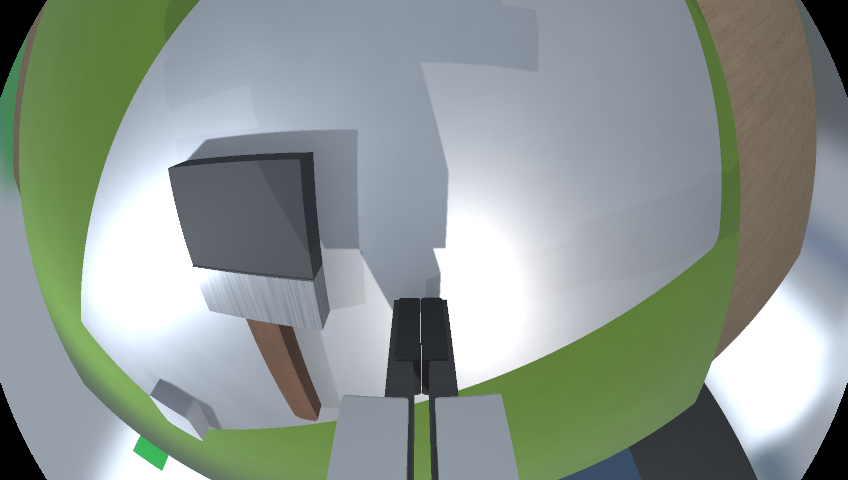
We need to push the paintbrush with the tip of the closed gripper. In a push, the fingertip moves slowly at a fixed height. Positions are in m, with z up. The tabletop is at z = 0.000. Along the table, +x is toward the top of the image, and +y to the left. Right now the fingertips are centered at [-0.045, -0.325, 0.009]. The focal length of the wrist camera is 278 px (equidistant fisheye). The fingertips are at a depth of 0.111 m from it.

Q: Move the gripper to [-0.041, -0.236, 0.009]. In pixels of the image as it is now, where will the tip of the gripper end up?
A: [233, 301]

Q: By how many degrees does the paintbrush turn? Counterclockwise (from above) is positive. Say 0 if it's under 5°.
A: 0

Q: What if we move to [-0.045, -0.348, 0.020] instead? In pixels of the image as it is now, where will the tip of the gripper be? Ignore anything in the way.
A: [480, 337]

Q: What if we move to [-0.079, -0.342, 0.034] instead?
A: [462, 409]

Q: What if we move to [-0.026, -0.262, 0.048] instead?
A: [221, 346]
